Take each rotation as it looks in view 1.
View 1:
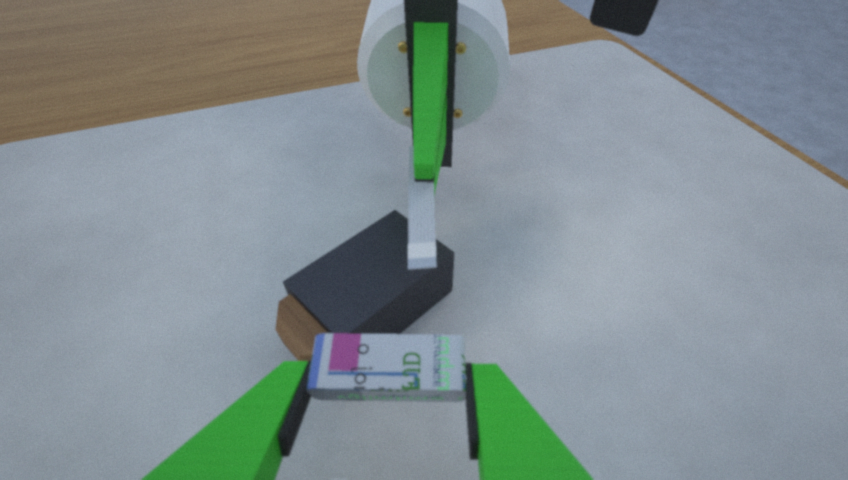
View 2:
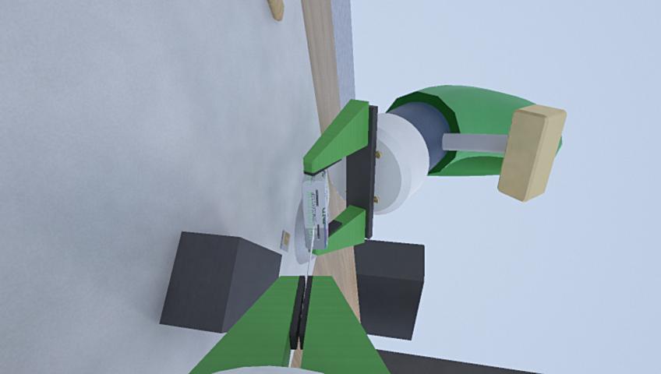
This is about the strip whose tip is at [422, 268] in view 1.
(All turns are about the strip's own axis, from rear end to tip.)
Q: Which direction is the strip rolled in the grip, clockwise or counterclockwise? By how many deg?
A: 6 degrees counterclockwise
